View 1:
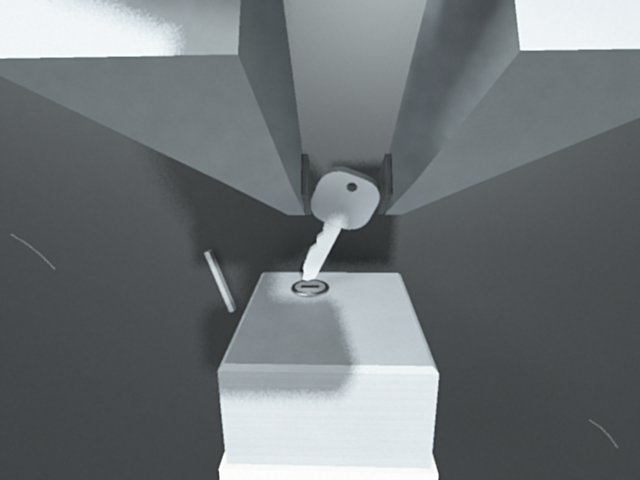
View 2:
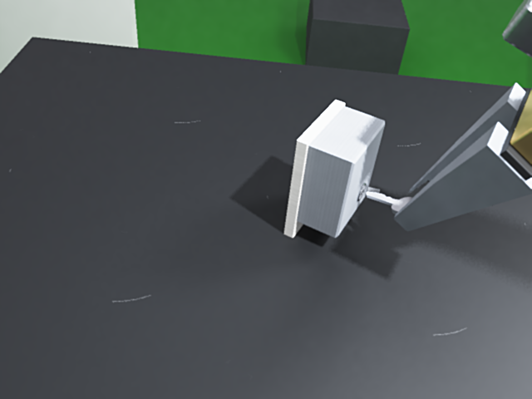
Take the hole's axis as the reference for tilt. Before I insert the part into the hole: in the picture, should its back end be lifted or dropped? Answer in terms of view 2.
Dropped

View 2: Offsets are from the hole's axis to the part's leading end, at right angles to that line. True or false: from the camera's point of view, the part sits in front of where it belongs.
False

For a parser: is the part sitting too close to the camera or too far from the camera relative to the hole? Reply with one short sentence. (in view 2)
It is too far from the camera.

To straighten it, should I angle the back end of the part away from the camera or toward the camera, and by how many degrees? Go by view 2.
Away from the camera, 31 degrees

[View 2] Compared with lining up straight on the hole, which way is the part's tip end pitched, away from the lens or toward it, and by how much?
Away from the lens, 31°

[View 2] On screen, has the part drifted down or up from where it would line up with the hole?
Up

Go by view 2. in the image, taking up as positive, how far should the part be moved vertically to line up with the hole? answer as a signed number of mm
-1.0 mm
